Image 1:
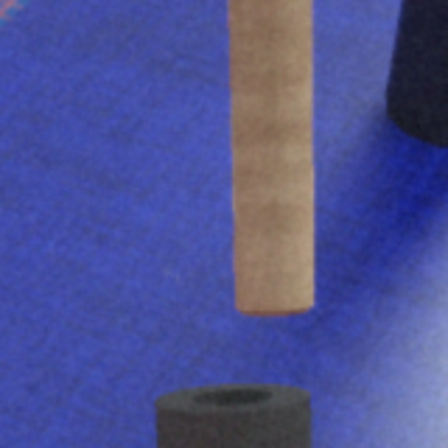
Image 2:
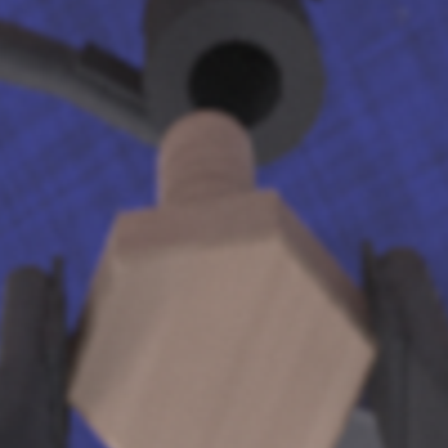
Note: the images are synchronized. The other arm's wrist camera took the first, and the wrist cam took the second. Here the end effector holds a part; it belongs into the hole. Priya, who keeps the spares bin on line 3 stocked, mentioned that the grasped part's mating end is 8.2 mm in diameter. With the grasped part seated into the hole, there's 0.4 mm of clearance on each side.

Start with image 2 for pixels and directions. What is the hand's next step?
Move the part 3.6 mm right and 3.3 mm closer to the camera. Then push it straight in.
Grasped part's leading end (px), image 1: (274, 312)
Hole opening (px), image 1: (232, 397)
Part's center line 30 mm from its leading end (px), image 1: (270, 11)
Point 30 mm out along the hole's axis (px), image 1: (221, 111)
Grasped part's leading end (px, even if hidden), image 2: (205, 153)
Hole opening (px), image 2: (234, 85)
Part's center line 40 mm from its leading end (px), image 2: (216, 323)
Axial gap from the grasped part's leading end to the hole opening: 9.1 mm
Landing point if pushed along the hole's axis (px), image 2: (202, 124)
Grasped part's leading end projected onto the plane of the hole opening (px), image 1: (276, 396)
